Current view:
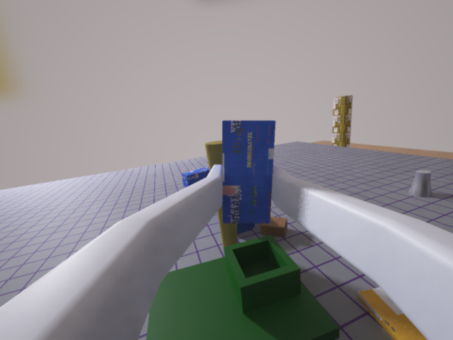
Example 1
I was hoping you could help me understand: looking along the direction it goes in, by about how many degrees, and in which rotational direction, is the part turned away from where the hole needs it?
15° clockwise

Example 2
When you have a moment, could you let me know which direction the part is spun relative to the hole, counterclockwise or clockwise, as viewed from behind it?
Clockwise

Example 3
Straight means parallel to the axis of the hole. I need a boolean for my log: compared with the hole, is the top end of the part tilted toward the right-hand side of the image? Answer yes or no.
yes

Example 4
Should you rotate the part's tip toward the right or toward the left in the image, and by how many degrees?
Toward the right, 6°

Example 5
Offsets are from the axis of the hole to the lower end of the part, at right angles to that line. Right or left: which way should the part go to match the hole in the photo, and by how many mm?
Right, 7.0 mm

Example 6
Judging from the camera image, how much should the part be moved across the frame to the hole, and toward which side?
7.0 mm toward the right

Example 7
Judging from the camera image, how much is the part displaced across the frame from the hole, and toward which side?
7.0 mm toward the left

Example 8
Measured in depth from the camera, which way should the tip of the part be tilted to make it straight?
Away from the camera

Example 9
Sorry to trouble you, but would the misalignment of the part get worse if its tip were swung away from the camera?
No

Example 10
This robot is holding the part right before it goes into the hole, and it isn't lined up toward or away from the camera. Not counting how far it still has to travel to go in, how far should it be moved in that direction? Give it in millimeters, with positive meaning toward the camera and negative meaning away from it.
-2.6 mm
